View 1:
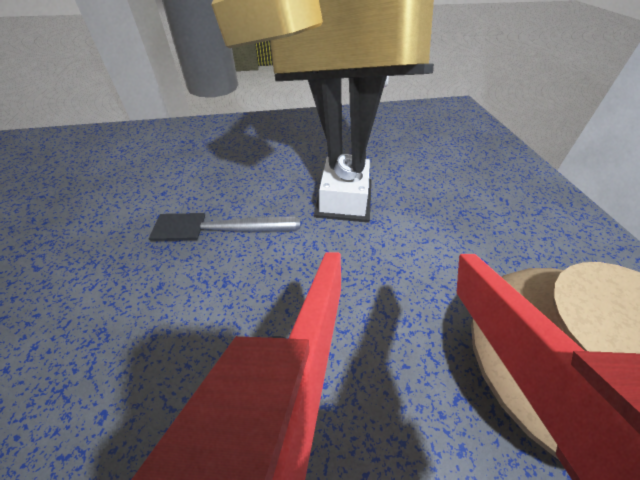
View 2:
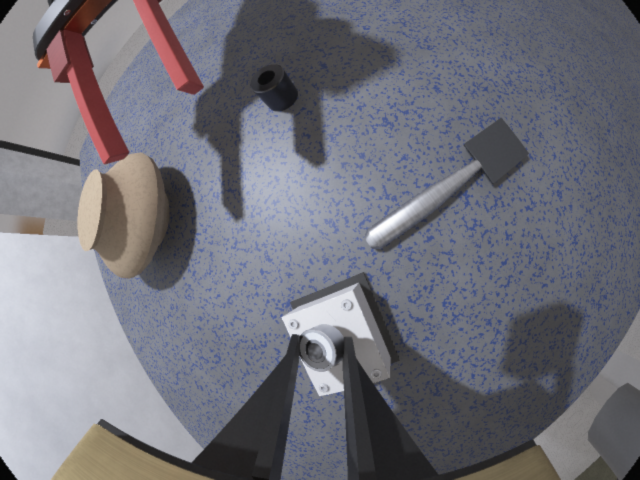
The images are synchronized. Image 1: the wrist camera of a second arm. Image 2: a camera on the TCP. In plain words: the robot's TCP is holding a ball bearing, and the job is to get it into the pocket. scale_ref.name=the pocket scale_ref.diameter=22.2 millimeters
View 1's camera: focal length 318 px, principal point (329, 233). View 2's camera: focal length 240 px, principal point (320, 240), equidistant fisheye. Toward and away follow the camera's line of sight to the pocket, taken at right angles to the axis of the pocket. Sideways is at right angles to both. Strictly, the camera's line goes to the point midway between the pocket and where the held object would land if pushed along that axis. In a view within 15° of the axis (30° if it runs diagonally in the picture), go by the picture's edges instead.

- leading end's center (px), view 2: (326, 344)
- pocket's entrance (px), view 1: (350, 175)
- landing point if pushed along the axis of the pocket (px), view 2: (330, 339)
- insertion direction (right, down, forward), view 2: [0.27, 0.03, 0.96]
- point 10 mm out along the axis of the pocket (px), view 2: (320, 357)
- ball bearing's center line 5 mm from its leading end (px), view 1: (347, 166)
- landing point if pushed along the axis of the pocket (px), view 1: (345, 177)
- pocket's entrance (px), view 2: (325, 349)

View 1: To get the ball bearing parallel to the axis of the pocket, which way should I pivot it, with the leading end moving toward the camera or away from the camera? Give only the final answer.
toward

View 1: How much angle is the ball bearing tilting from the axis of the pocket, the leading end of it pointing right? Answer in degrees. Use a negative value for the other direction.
-15
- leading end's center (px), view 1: (345, 170)
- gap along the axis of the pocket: 7.6 mm

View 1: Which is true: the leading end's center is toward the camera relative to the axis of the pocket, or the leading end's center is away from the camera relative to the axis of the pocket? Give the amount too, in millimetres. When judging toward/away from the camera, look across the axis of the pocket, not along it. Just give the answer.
toward, 4.4 mm
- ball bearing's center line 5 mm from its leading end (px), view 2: (321, 347)
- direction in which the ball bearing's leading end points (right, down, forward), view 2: [0.55, 0.04, 0.83]
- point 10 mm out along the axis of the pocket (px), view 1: (351, 165)
